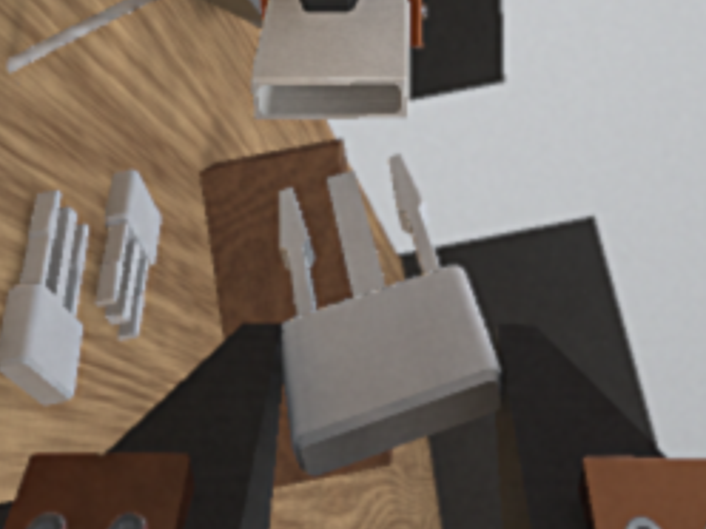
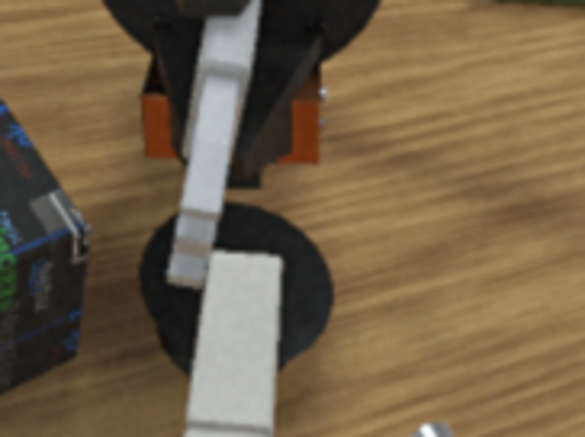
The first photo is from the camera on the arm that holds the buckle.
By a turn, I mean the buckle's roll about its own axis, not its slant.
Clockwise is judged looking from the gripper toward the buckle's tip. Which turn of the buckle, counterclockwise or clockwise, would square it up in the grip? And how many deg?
Clockwise, 11 degrees
